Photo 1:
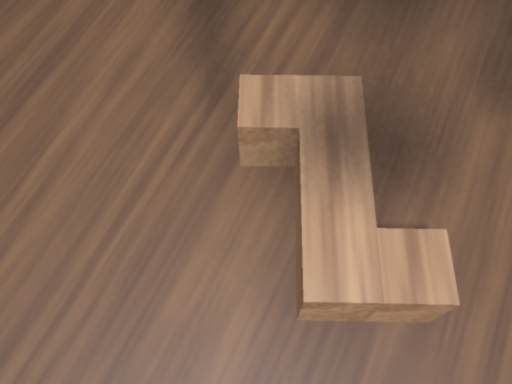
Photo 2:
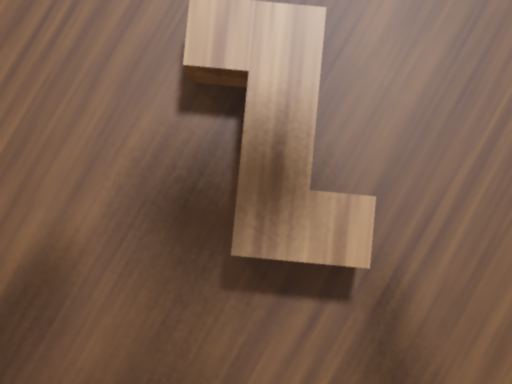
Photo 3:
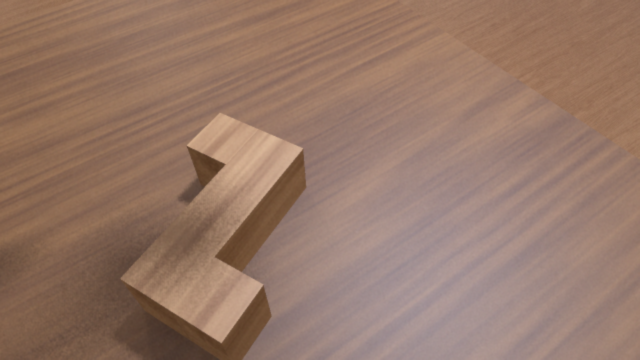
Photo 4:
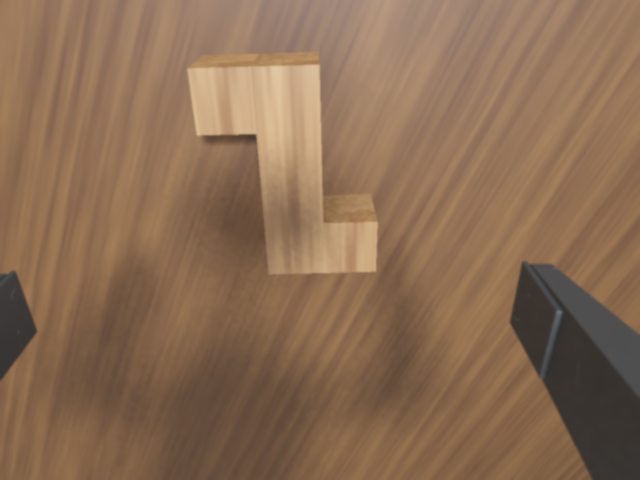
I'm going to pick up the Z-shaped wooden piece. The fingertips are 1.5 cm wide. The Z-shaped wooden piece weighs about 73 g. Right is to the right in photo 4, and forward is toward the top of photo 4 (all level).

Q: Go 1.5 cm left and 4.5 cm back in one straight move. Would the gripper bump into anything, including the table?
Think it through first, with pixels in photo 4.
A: Path of the gripper's tip: [271, 297] to [221, 446]
Height above the table: 15.2 cm to 15.2 cm
Nothing is in the way.
Answer: No.
